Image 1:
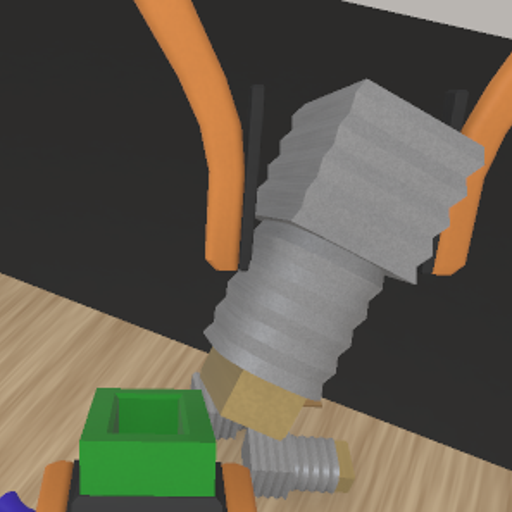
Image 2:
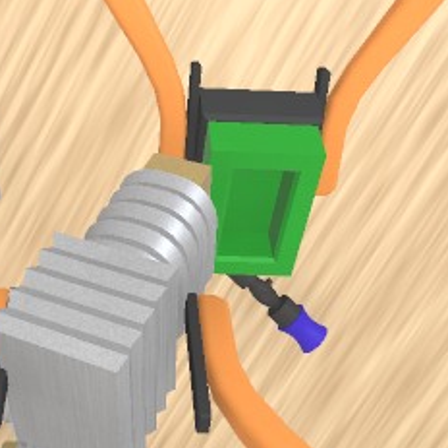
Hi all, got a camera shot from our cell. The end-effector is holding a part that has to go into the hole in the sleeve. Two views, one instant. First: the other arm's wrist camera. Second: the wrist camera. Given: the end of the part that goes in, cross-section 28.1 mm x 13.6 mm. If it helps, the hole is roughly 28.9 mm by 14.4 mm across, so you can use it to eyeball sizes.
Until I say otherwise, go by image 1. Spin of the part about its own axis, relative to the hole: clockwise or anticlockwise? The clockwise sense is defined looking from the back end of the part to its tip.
Anticlockwise
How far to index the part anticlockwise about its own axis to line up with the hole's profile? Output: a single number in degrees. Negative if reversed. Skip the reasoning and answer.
-5
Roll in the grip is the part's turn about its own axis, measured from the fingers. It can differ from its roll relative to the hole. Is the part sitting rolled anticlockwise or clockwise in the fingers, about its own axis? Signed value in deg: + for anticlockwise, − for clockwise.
5
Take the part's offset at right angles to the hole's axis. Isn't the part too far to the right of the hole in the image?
Yes
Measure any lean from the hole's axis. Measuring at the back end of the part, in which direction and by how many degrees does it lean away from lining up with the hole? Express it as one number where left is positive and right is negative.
-24°
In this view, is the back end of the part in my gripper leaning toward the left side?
No
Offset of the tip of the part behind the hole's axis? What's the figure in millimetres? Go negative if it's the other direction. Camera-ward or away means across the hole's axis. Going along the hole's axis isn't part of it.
-5
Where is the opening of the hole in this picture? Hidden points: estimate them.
(148, 411)
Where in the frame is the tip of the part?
(236, 406)
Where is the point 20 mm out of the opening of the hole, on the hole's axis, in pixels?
(150, 320)
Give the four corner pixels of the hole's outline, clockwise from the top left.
(118, 394), (178, 395), (184, 432), (111, 431)
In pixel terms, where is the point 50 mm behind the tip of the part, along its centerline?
(356, 177)
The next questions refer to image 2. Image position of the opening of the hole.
(254, 218)
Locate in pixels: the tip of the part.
(182, 205)
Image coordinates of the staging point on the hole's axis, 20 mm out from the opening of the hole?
(265, 280)
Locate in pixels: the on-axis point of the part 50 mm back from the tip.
(87, 365)
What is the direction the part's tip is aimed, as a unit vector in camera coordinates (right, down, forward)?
[0.40, -0.61, 0.68]
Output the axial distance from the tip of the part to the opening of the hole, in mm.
3 mm
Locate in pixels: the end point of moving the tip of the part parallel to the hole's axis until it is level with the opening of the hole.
(182, 196)
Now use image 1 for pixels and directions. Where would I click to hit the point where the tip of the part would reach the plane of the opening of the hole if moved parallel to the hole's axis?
(235, 421)
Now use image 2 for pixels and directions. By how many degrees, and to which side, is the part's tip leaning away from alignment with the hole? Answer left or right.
23 degrees, right
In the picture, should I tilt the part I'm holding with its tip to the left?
Yes
